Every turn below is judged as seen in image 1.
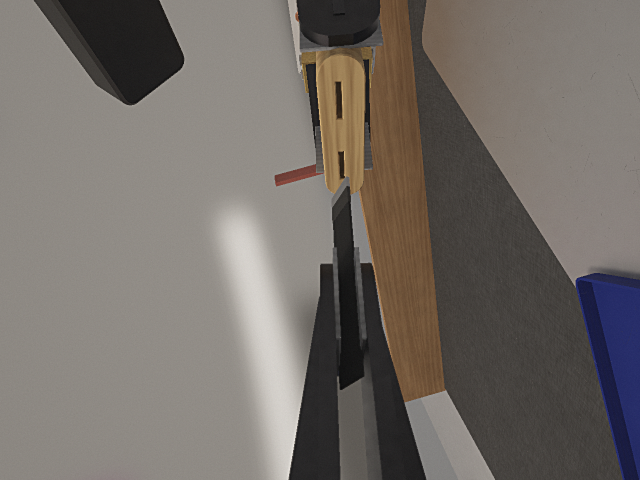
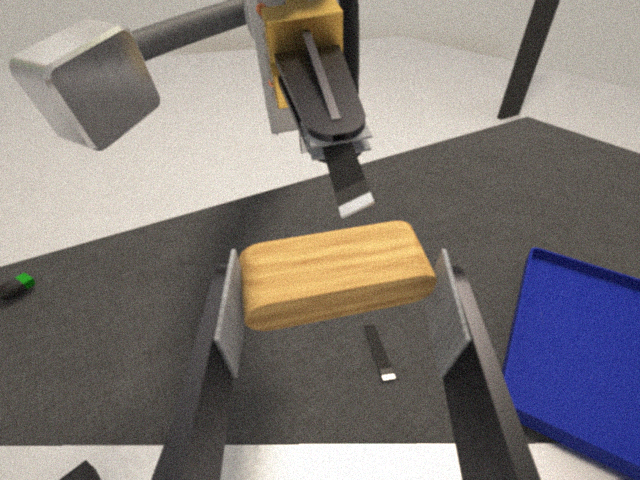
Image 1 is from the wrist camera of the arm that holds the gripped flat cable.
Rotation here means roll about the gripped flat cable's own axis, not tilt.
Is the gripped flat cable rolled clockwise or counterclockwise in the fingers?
clockwise
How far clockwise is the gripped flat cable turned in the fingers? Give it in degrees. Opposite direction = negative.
+24
